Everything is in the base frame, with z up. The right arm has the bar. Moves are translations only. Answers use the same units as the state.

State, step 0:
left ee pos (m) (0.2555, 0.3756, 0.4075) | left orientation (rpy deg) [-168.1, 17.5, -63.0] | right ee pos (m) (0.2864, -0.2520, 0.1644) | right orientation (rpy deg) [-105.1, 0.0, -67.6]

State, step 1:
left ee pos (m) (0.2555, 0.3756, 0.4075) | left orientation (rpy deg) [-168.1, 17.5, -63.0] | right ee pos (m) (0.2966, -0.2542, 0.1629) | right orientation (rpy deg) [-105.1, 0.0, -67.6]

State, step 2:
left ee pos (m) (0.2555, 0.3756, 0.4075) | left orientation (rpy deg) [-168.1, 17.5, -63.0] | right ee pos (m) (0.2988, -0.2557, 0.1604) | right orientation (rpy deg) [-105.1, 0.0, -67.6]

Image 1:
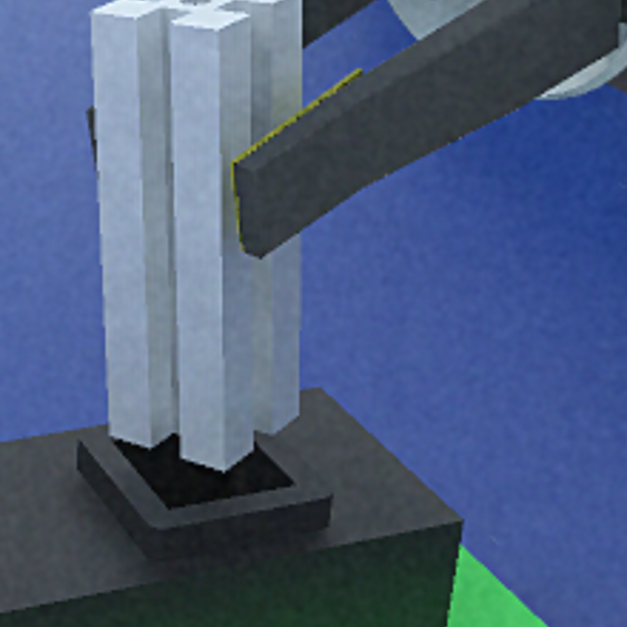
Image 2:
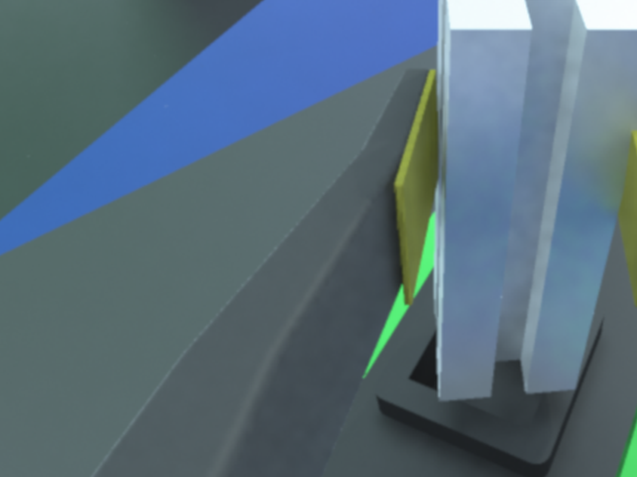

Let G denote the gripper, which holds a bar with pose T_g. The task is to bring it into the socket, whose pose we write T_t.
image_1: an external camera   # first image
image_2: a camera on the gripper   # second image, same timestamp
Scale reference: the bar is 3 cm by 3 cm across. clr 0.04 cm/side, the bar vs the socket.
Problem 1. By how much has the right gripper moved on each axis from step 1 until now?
(0.0022, -0.0015, -0.0025)
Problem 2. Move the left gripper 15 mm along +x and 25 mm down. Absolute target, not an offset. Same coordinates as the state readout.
(0.2705, 0.3756, 0.3825)
